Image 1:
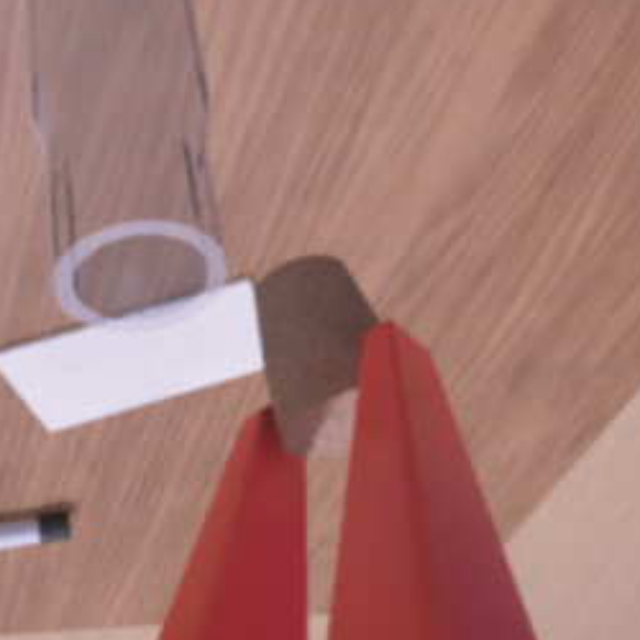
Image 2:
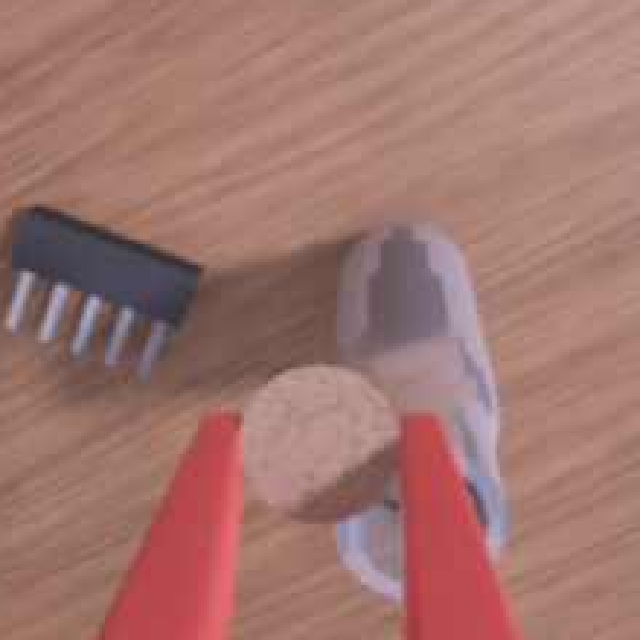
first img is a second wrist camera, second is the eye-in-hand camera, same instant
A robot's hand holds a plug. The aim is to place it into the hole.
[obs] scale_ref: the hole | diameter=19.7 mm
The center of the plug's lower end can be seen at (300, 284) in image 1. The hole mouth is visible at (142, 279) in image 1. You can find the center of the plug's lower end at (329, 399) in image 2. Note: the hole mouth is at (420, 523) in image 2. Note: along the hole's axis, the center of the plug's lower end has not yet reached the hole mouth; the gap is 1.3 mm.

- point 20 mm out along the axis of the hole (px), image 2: (425, 596)
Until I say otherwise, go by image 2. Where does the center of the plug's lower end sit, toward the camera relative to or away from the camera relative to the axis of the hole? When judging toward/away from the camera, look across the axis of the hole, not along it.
toward
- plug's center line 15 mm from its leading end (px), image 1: (330, 367)
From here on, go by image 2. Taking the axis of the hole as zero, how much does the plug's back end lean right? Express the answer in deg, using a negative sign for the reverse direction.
-1
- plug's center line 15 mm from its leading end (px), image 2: (323, 426)
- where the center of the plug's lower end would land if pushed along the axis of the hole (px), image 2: (329, 395)
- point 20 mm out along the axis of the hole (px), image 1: (155, 392)
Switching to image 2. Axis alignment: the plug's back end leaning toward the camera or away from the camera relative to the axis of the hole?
toward
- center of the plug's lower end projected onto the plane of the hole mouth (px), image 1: (299, 278)
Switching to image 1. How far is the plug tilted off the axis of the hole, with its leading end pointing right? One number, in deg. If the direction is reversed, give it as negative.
-6
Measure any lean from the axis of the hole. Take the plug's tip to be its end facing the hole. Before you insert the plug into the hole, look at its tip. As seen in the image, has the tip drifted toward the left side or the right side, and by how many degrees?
The left side, 6 degrees
